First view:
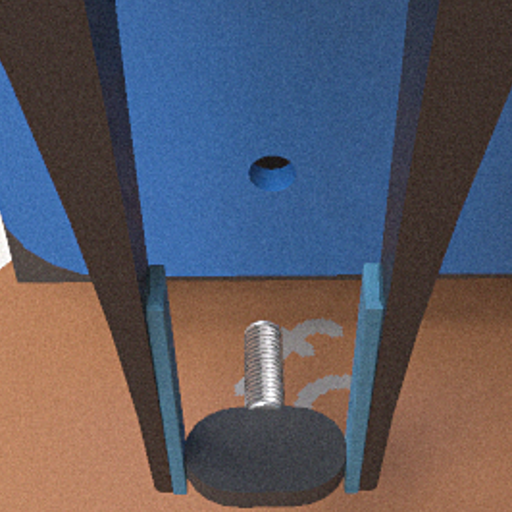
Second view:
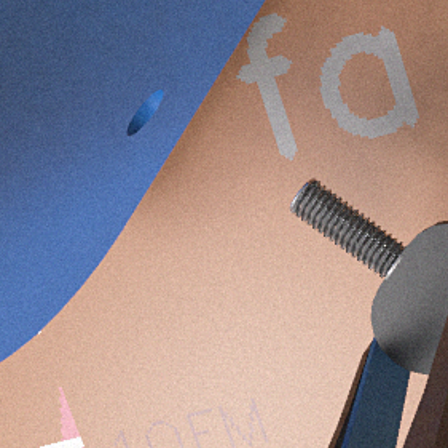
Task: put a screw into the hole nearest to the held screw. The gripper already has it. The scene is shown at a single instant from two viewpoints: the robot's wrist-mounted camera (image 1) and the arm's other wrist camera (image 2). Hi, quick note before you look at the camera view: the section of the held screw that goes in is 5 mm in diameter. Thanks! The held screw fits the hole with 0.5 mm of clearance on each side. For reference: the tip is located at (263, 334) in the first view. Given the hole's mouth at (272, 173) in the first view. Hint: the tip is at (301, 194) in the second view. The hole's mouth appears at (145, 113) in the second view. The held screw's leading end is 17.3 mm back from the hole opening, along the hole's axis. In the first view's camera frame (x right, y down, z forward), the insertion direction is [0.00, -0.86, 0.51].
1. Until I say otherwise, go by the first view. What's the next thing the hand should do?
Tilt the screw's tail end 7° further from the camera, pivoting on its tip. Shift the screw 1.3 mm to the right and 10.2 mm nearer to the camera. Then push it straight in.
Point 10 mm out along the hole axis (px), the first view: (273, 232)
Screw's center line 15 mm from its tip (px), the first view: (265, 422)
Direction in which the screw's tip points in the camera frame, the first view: [-0.01, -0.79, 0.61]
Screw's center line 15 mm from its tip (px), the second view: (405, 269)
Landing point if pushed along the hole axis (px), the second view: (176, 109)
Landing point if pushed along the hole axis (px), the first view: (262, 231)
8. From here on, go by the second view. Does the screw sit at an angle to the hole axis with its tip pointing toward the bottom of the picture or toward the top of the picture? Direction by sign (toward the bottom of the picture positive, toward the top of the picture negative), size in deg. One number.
-2
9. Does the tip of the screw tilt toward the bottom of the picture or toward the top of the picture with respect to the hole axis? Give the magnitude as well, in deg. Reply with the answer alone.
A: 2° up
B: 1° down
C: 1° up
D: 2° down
A
